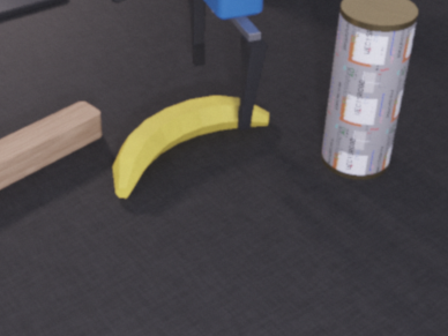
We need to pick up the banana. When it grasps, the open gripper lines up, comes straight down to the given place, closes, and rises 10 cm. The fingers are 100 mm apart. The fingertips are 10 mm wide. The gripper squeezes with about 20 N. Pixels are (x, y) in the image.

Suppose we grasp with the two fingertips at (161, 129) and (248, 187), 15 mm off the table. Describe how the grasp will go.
A finger hits the banana on the way in.
